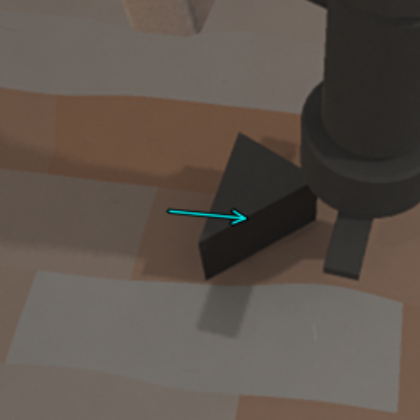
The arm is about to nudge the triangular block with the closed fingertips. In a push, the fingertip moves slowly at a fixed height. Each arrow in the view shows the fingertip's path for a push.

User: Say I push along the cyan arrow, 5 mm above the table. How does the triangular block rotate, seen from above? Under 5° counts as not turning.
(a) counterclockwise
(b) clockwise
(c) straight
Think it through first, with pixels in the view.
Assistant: The push goes from (169, 211) to (245, 218).
In the view, it goes mostly right.
The center of mass is at (254, 204). Projected to the push's height, it's at (255, 219).
The push's line passes through the center of mass.
Pushing right, through the center of mass, slides it with almost no turn.
Answer: c
